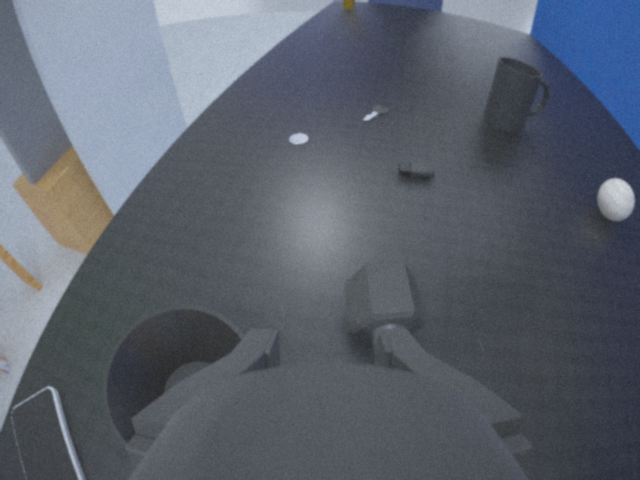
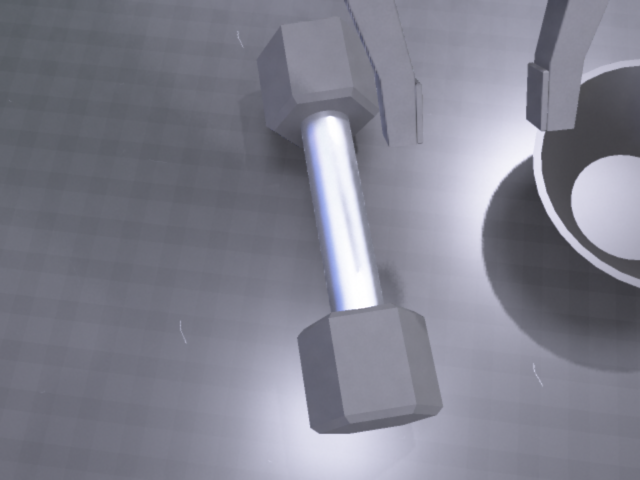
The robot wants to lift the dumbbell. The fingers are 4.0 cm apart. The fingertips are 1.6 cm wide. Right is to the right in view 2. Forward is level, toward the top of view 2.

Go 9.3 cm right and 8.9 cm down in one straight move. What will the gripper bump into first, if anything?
The bowl
